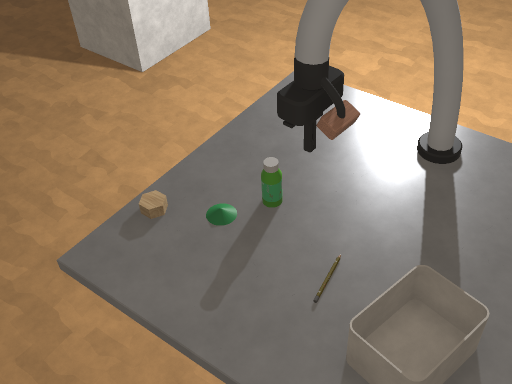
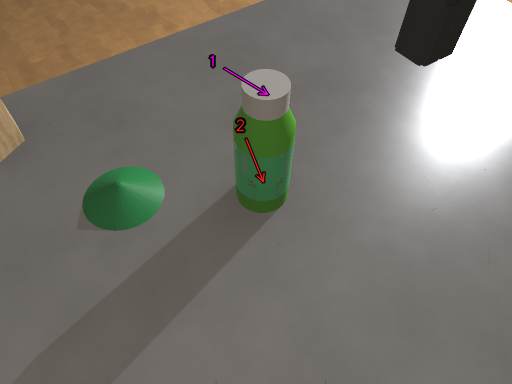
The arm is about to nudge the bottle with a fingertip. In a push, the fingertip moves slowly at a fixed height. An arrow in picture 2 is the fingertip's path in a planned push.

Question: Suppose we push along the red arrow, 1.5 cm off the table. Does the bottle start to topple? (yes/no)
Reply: no

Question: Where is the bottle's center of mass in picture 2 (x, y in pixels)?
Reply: (263, 151)
